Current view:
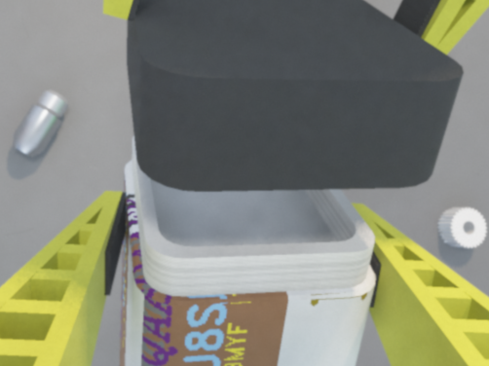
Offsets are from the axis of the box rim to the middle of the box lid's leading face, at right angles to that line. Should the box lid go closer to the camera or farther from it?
Farther

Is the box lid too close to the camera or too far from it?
Too close

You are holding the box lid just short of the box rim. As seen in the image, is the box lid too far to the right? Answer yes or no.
Yes

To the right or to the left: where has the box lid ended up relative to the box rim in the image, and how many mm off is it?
To the right, 2.0 mm

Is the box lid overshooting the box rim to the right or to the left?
right

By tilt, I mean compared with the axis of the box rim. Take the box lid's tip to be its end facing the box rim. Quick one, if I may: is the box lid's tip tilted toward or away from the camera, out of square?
Away

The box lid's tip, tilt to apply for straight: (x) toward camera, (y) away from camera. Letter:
x

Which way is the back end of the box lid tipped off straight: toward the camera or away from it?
The back end is tipped toward the camera.
